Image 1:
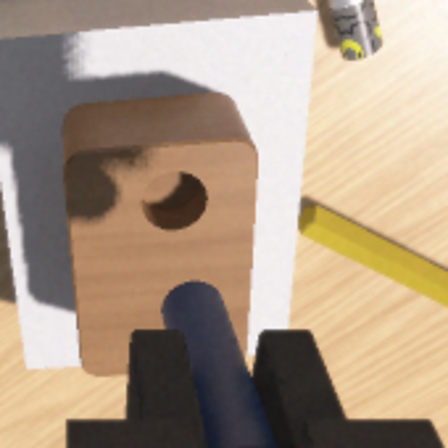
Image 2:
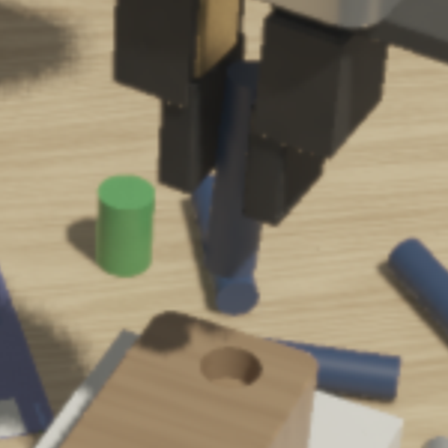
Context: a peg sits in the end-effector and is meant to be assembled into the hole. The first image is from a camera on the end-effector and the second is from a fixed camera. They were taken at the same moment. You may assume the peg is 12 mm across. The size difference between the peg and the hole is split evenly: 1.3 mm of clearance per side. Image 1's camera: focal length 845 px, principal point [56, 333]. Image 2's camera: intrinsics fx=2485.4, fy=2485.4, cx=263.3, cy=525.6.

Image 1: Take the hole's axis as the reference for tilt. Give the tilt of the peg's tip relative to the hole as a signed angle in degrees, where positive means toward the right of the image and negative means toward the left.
-2°
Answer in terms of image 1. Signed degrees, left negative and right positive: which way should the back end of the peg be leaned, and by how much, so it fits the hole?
-2°
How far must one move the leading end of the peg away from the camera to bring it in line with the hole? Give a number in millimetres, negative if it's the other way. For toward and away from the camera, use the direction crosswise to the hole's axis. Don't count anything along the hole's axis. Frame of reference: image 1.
-4.8
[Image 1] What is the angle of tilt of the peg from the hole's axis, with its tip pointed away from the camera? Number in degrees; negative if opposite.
4
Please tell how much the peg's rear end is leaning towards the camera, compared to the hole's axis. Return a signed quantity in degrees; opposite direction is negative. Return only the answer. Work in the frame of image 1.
4
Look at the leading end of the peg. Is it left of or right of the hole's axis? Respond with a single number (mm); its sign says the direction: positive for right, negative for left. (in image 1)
-1.4
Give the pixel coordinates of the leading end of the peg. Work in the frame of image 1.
[192, 308]
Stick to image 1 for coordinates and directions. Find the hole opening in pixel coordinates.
[174, 201]
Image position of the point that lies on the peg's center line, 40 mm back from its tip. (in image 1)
[232, 441]
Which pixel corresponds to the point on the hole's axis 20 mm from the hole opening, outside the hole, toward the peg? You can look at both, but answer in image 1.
[185, 248]
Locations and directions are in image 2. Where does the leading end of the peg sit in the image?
[230, 263]
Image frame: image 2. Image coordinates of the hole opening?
[231, 367]
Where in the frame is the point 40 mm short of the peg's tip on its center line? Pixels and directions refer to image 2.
[251, 108]
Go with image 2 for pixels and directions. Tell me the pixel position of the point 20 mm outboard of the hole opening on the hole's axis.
[236, 300]
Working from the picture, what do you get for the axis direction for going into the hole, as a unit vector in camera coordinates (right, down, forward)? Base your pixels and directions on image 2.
[-0.07, 0.71, 0.70]
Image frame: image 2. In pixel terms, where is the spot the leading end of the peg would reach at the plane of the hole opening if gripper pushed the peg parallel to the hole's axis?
[221, 379]
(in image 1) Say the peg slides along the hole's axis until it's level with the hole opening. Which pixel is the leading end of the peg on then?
[172, 221]
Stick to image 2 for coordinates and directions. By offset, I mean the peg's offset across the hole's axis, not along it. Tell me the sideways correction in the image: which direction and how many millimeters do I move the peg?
Right, 2.1 mm
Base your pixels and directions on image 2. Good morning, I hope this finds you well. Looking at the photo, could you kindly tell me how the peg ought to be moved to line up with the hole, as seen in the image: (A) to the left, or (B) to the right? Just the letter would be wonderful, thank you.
B
